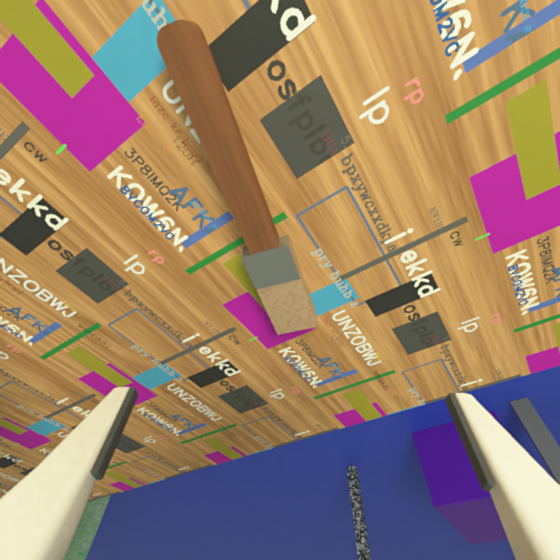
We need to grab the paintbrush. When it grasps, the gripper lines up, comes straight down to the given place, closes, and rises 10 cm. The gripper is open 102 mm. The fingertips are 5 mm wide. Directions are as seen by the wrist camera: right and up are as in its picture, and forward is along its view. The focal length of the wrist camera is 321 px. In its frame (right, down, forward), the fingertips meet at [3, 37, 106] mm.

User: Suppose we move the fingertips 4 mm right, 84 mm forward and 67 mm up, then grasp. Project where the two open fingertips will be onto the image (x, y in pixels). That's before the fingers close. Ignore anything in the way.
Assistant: [205, 230] and [378, 231]

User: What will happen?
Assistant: It's held firmly, and lifts cleanly.
